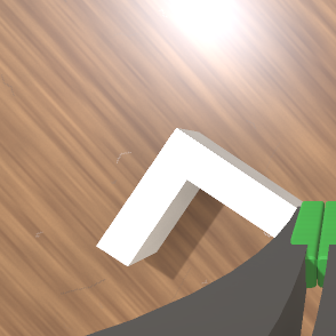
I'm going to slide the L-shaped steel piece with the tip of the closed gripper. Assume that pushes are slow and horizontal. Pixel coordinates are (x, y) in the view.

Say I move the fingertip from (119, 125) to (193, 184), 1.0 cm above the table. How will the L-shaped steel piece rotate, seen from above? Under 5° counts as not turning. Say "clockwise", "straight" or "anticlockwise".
straight
